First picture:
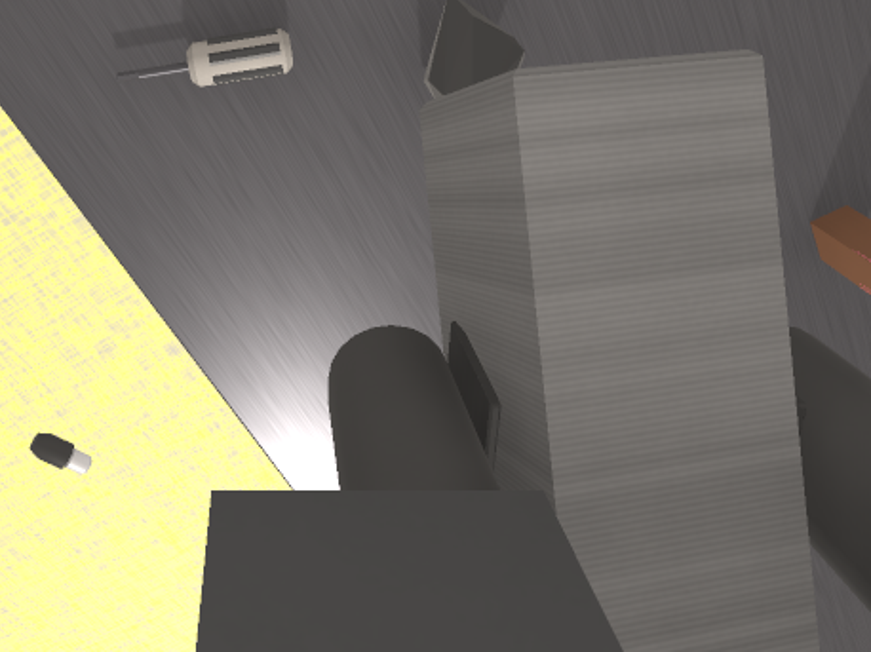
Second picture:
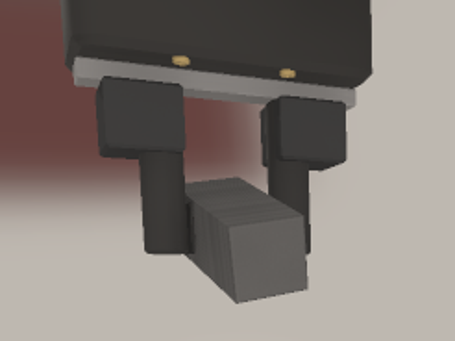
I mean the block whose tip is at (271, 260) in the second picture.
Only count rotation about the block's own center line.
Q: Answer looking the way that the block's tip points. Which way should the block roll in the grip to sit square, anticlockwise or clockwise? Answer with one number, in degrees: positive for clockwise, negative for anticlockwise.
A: -8
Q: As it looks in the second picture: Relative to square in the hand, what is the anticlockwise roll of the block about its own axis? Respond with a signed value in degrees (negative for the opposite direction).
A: 8
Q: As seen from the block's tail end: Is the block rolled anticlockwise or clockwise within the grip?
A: clockwise
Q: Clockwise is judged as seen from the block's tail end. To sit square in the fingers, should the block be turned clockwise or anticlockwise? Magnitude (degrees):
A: anticlockwise, 8°
